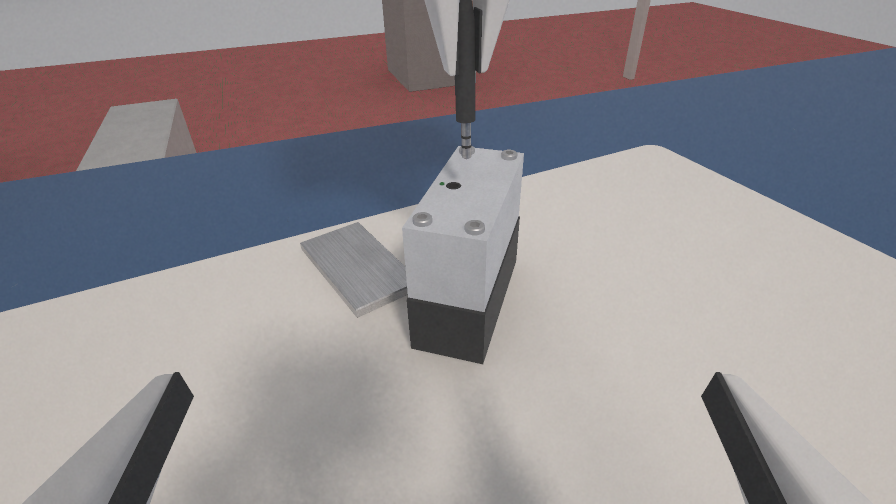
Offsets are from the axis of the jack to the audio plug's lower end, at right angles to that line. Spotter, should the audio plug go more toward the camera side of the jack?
No

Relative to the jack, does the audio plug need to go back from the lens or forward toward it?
Back from the lens, 6 mm.

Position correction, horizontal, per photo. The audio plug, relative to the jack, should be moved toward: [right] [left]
Left

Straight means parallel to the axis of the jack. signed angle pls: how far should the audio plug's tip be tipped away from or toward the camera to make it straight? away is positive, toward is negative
+2°

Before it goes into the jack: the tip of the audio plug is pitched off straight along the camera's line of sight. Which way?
Toward the lens

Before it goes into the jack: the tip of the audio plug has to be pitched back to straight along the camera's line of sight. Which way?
Away from the lens
